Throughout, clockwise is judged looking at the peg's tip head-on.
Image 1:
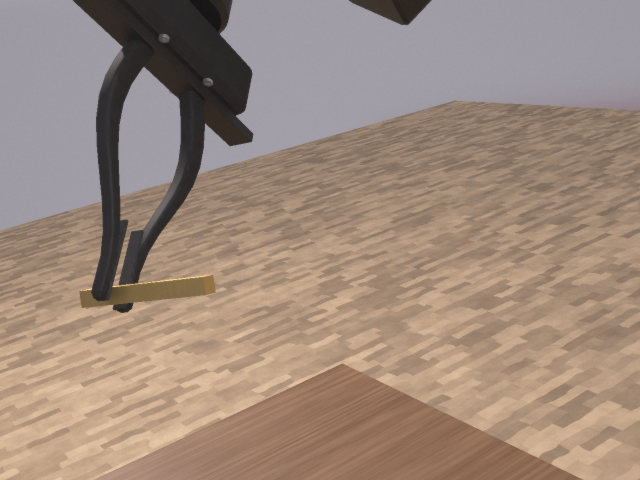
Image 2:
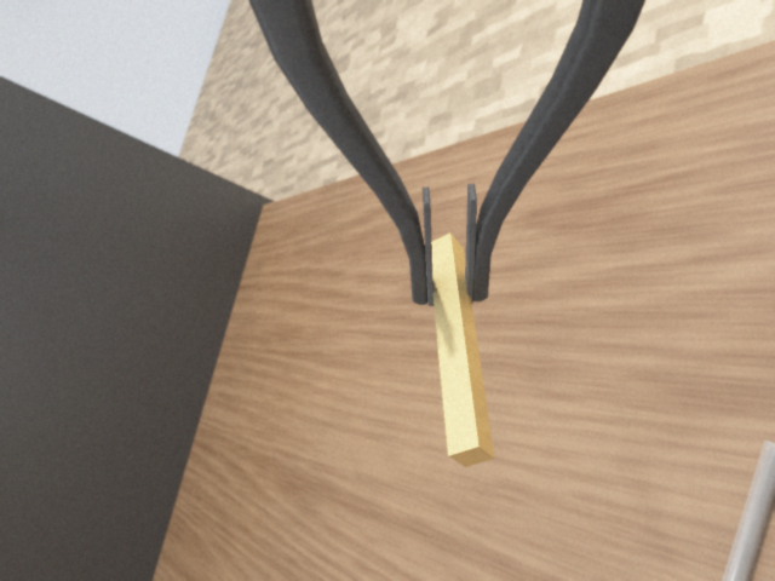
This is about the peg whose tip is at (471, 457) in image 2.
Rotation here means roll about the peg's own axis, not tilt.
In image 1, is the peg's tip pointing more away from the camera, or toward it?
Toward

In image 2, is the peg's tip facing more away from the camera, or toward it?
Toward

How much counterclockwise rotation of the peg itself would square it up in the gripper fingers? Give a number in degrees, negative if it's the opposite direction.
-30
